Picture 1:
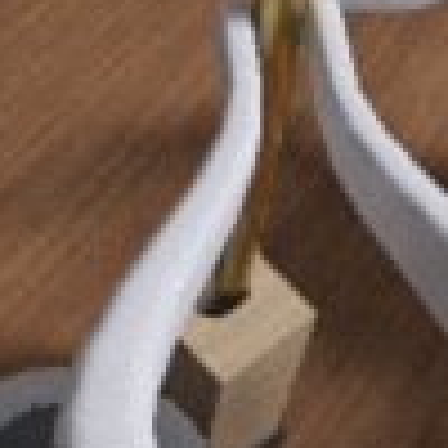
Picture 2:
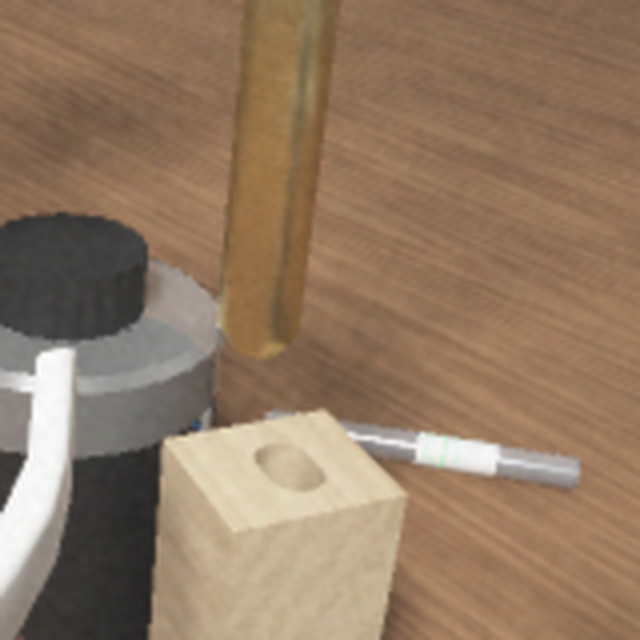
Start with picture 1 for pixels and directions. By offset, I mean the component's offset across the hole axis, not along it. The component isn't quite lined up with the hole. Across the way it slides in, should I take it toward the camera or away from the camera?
away

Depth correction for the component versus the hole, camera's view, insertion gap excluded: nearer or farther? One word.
farther

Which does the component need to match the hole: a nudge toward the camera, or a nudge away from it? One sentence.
It needs a nudge away from the camera.

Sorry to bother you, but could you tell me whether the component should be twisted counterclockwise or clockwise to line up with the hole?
Clockwise

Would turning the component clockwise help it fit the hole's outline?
Yes.

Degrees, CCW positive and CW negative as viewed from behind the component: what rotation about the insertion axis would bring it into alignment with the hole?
-40°

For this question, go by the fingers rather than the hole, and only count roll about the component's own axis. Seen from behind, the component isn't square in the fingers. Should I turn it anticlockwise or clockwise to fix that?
anticlockwise

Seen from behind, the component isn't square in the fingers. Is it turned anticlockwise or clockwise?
clockwise
